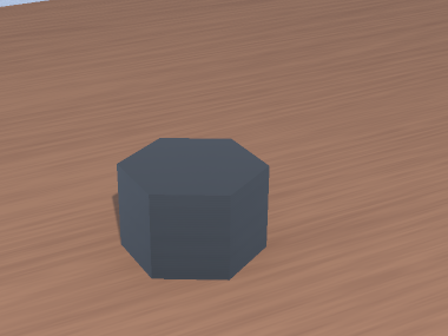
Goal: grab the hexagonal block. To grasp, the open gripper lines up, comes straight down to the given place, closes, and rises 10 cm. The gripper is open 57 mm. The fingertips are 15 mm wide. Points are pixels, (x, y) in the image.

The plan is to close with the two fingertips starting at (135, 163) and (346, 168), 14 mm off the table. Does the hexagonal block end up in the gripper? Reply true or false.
false
